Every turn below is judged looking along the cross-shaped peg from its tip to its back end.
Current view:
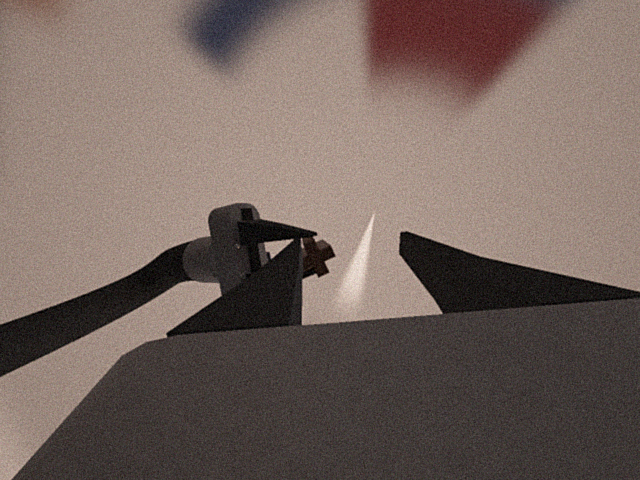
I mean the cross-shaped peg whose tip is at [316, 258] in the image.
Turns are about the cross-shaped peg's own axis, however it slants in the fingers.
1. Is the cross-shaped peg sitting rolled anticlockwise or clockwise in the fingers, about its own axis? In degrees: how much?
Anticlockwise, 16 deg
